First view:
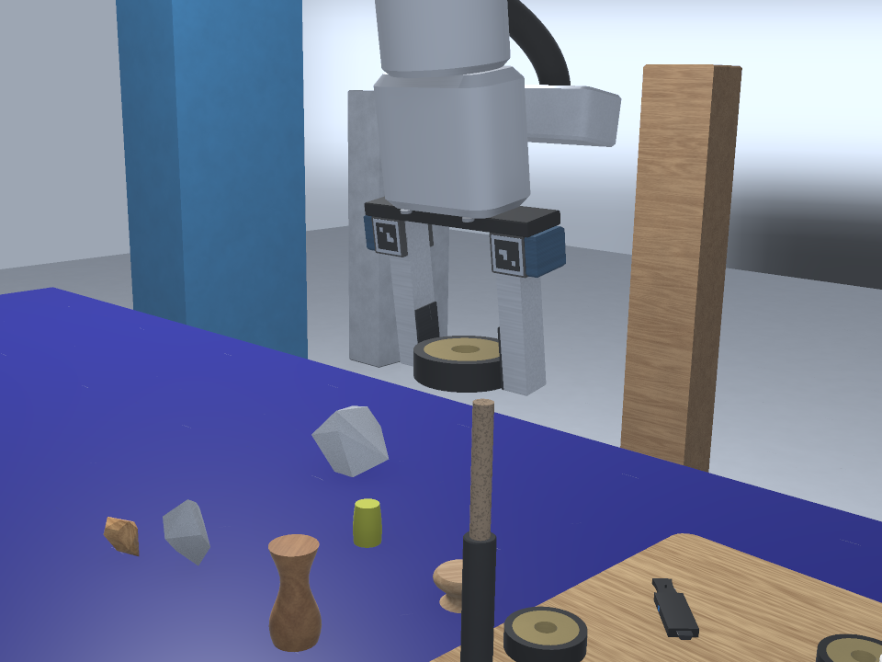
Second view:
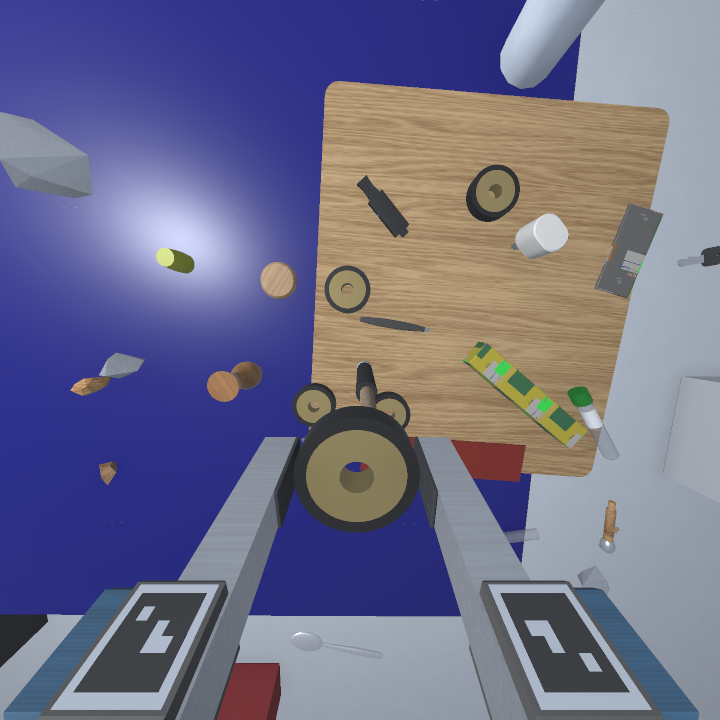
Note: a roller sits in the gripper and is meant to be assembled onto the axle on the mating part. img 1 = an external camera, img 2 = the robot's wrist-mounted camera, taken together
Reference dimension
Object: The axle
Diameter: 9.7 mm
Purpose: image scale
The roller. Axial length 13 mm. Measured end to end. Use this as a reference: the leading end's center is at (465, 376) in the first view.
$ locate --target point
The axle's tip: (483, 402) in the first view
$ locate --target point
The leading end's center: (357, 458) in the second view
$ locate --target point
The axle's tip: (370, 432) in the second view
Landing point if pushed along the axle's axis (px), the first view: (464, 402)
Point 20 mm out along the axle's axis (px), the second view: (372, 455)
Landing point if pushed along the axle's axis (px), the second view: (357, 444)
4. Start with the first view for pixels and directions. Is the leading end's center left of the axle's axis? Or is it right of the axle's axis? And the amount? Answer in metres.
0.0083 m left
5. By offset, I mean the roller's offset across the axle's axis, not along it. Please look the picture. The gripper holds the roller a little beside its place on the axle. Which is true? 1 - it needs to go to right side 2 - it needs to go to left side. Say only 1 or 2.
1
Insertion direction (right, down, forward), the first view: [-0.02, 0.97, 0.24]
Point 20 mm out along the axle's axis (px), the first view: (484, 358)
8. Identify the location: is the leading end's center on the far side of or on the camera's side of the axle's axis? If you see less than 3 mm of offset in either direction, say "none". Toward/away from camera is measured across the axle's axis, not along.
none
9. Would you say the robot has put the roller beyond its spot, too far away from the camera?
No
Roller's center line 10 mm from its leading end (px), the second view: (356, 472)
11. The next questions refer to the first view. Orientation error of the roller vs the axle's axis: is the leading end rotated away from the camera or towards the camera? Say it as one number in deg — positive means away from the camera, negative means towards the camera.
1
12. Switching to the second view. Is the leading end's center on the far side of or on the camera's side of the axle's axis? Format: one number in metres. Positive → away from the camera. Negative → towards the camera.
0.0057
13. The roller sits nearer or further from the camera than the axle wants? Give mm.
Further, 5.7 mm.
